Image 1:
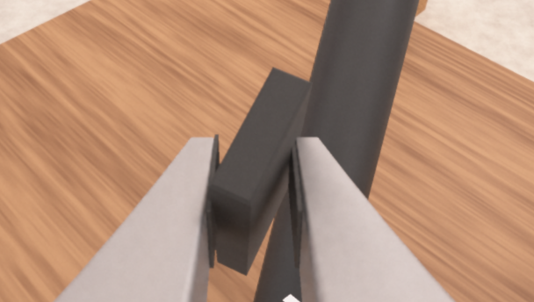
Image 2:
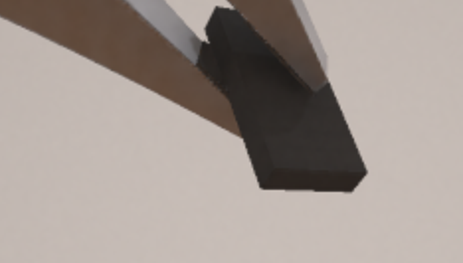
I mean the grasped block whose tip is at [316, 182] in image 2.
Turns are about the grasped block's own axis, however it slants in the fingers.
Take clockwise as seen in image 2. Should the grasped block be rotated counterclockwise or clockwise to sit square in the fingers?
clockwise
